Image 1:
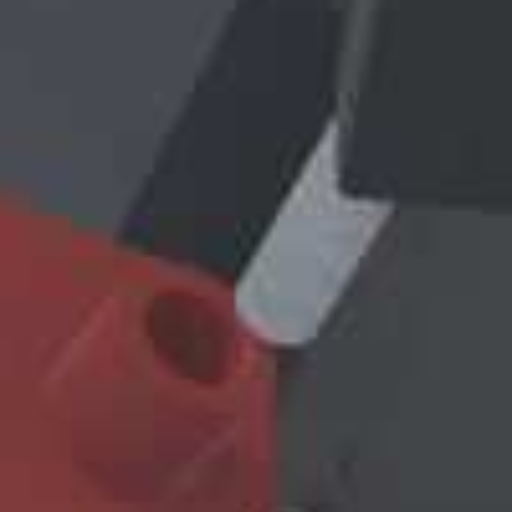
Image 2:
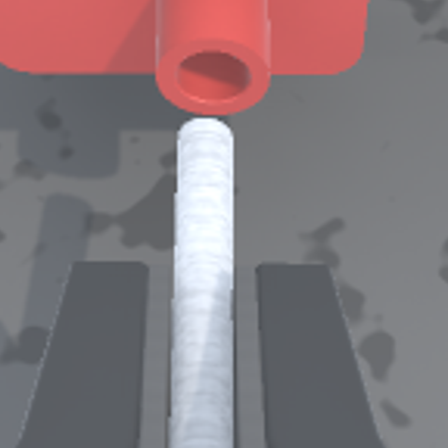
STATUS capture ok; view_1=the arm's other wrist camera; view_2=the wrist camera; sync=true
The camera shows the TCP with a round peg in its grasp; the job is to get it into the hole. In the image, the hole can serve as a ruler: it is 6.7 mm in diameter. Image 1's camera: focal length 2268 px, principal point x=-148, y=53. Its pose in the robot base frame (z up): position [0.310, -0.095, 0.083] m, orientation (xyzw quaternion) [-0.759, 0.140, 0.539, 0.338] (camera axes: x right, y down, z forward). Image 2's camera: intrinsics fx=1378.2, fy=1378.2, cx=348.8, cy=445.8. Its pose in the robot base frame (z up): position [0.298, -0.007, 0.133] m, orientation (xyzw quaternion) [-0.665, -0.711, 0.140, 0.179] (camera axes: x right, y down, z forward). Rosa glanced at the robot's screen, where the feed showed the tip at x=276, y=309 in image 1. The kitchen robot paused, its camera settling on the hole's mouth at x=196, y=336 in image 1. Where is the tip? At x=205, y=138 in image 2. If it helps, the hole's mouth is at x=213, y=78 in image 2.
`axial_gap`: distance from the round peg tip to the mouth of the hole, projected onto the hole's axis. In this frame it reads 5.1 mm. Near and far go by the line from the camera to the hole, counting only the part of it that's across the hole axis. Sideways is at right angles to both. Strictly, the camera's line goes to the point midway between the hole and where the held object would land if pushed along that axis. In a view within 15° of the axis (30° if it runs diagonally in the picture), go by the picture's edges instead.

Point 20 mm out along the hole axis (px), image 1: x=385, y=120
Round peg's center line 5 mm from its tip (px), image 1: x=309, y=253
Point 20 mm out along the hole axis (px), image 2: x=214, y=262
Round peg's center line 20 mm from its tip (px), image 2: x=203, y=304
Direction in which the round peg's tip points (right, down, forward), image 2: [-0.05, -0.81, 0.58]
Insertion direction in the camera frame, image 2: [-0.05, -0.90, 0.43]
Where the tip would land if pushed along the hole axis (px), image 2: x=205, y=94
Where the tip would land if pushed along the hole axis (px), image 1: x=231, y=360
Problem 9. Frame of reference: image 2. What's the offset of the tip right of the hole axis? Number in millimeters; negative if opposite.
-1
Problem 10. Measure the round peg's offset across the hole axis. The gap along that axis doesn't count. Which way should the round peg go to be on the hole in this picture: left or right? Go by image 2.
right
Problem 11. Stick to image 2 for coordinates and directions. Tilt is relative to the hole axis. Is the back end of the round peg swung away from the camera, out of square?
No
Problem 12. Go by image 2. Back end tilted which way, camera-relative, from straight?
Toward the camera.
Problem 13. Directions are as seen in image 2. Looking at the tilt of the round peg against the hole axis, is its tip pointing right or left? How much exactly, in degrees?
1 degree right
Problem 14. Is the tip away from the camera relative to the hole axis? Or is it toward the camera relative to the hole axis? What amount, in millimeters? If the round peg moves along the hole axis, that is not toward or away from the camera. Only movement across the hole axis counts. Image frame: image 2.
2 mm away
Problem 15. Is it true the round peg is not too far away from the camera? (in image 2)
No
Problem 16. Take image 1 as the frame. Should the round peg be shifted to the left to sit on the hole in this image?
Yes
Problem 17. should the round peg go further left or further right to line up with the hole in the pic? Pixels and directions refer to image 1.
further left
